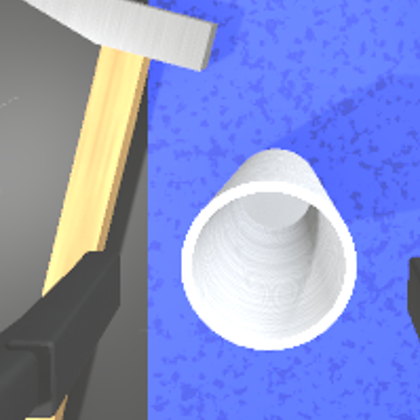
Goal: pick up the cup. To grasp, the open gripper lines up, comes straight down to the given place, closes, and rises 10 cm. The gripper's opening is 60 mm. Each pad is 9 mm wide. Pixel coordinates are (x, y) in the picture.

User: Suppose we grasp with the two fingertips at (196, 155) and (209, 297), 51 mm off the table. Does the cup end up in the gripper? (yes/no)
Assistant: no
